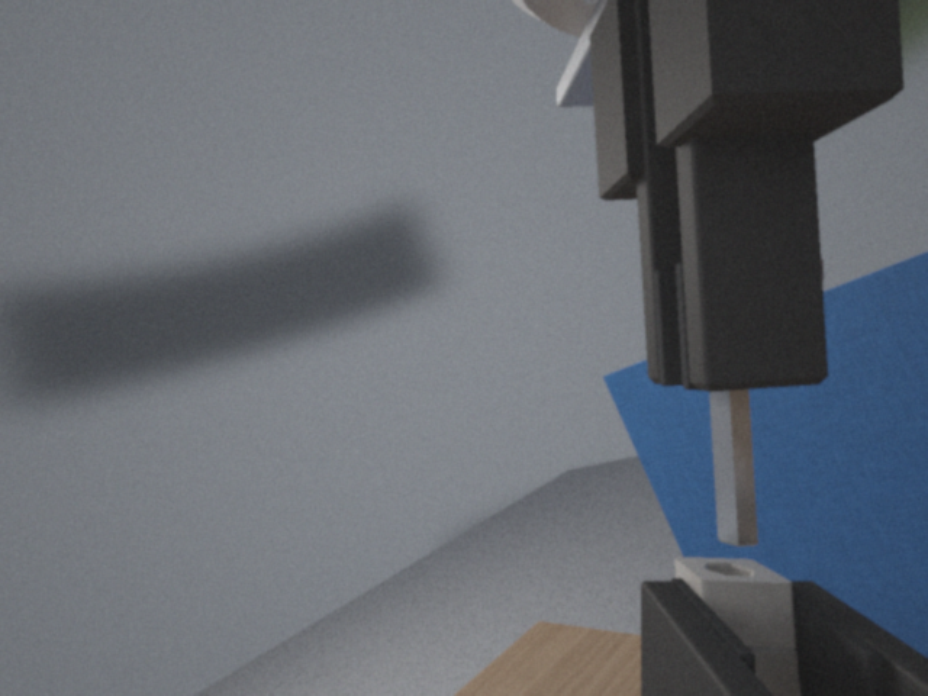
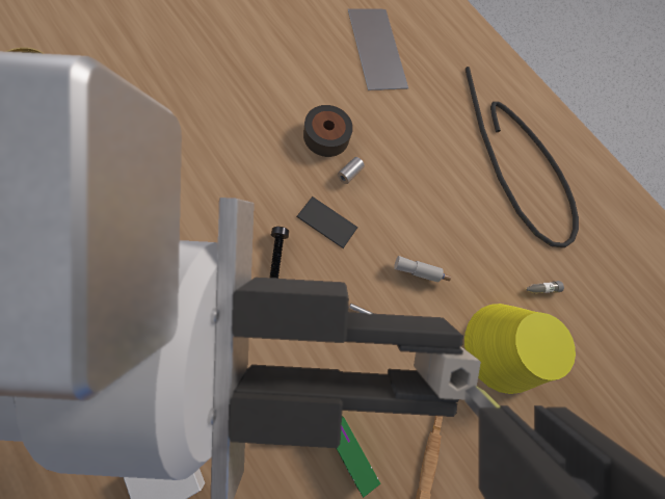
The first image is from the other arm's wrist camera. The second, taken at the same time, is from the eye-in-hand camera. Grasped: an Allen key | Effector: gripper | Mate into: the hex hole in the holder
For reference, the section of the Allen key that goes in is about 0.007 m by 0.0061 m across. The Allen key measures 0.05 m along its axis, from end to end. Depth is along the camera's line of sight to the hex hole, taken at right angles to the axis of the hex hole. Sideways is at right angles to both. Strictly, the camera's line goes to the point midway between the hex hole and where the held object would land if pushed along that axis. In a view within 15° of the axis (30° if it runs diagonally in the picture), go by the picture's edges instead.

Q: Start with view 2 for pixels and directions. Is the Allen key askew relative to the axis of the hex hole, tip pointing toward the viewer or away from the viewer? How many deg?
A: 9 deg away
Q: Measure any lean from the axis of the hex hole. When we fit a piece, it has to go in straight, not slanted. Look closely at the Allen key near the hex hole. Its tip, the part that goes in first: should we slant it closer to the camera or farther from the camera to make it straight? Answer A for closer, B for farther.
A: A
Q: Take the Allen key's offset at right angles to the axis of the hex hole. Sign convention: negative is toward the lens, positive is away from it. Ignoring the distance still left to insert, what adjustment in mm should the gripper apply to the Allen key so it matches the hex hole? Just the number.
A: -4.6
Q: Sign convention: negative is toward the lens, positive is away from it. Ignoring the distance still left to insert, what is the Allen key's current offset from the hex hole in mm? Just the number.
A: 4.6
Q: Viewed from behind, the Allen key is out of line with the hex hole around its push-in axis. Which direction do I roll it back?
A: Clockwise
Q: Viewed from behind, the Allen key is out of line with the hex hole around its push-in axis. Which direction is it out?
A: Counterclockwise
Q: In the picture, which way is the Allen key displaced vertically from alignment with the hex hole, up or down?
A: Down
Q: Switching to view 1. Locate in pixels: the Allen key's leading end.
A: (737, 540)
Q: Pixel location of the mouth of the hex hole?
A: (728, 569)
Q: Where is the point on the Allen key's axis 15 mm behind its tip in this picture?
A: (732, 455)
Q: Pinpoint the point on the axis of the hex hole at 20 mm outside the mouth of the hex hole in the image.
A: (721, 448)
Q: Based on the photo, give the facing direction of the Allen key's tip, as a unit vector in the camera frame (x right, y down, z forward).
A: [0.06, 1.00, 0.00]
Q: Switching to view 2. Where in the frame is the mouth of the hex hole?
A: (459, 379)
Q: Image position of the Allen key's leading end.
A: (473, 395)
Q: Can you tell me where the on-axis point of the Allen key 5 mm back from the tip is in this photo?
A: (480, 402)
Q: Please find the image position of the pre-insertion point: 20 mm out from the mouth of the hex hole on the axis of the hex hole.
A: (495, 413)
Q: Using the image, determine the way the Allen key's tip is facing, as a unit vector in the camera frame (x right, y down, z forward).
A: [0.00, -0.02, 1.00]
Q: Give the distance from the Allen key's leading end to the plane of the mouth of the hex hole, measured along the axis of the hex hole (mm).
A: 4.0
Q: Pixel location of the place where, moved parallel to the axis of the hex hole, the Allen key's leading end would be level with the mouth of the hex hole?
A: (467, 389)
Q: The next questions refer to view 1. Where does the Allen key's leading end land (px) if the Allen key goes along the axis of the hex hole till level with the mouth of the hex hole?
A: (739, 563)
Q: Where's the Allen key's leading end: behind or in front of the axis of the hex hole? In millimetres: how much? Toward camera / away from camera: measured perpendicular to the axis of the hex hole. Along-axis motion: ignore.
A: 4.4 mm behind
